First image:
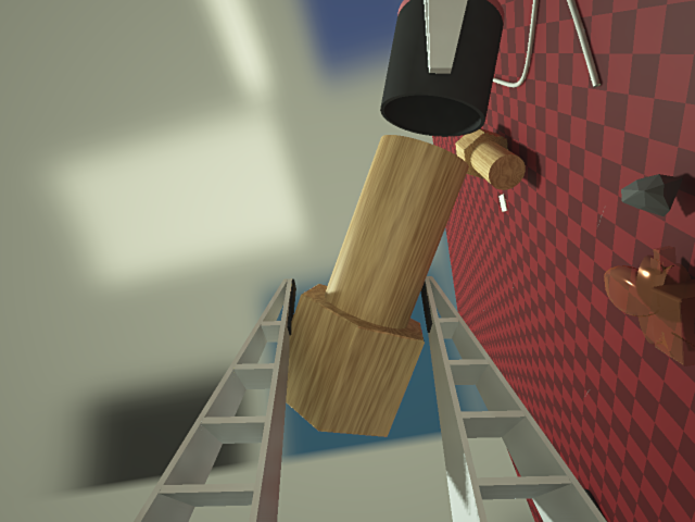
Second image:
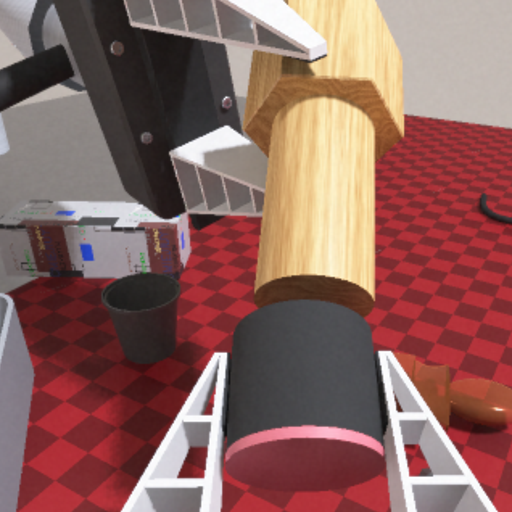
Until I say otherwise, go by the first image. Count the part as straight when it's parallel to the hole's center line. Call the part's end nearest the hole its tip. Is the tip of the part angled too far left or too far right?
Too far right
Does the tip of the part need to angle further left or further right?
Further left
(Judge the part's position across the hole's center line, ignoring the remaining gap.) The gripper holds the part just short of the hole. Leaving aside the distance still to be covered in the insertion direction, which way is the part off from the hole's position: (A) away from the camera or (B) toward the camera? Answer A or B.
A
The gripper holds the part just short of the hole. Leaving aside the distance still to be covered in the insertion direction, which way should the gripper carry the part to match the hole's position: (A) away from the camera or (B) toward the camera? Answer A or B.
B
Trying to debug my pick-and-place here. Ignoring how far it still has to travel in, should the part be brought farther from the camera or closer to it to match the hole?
Closer
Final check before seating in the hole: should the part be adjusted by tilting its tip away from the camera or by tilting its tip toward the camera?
It should be adjusted by tilting its tip 4° away from the camera.
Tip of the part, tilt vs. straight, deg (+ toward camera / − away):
4°
